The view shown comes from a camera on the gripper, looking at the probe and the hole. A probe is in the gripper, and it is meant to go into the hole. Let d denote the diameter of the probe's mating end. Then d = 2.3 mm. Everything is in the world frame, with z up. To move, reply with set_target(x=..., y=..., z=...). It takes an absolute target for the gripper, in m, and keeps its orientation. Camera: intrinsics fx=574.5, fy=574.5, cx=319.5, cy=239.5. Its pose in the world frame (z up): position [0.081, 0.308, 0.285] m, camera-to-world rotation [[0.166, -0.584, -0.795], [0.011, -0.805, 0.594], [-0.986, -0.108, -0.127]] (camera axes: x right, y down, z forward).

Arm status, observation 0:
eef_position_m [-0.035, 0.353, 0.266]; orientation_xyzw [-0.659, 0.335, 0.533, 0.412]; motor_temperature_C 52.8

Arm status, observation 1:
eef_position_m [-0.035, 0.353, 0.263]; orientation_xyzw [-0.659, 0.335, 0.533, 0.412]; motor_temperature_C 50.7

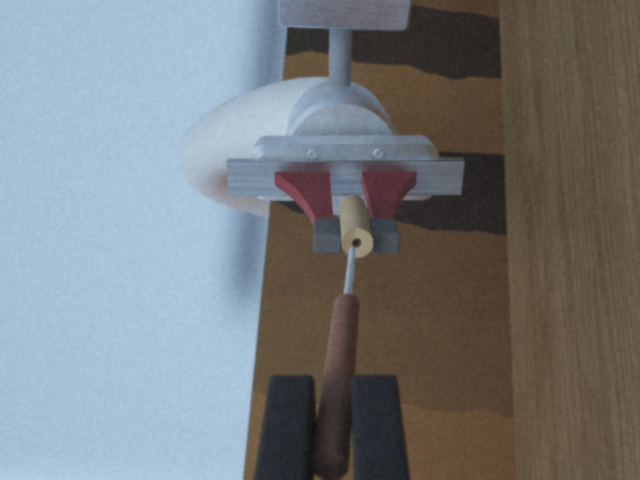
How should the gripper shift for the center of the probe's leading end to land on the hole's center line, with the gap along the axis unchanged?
set_target(x=-0.038, y=0.351, z=0.260)

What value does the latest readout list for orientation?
[-0.659, 0.335, 0.533, 0.412]

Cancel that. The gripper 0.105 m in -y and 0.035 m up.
set_target(x=-0.035, y=0.248, z=0.298)
